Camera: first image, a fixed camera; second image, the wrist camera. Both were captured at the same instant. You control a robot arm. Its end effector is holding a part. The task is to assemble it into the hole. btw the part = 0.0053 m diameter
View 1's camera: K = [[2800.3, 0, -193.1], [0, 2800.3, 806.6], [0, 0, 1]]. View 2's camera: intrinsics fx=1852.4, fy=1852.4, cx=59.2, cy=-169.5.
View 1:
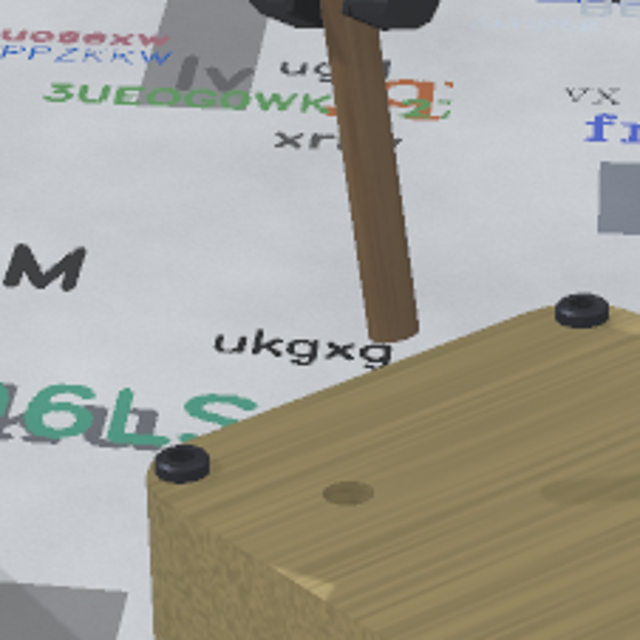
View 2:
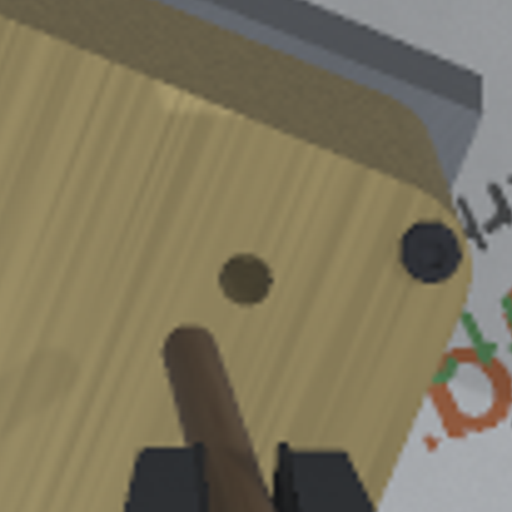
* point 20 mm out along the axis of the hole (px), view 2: (241, 344)
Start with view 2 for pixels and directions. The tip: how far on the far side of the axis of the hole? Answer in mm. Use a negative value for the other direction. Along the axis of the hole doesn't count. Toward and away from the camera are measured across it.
2
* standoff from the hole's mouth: 20 mm
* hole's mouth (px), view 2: (245, 279)
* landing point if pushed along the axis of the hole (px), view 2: (199, 287)
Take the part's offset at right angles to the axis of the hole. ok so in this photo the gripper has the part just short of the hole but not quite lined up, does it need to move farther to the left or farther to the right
farther to the right
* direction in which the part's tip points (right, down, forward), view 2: [-0.03, -0.06, 1.00]
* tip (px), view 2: (190, 352)
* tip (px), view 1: (394, 333)
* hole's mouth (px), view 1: (348, 493)
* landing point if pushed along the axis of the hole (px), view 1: (393, 498)
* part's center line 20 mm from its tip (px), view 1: (368, 148)
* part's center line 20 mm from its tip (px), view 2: (214, 432)
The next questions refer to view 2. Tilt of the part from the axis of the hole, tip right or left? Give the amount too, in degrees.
8.6 degrees left
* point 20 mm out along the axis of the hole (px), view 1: (347, 324)
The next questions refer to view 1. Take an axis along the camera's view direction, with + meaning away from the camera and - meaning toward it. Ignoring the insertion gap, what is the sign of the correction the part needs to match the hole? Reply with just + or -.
+
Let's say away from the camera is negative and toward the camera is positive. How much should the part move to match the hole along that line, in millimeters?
-1 mm
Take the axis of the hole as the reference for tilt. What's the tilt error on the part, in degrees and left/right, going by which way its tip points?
7.7° right
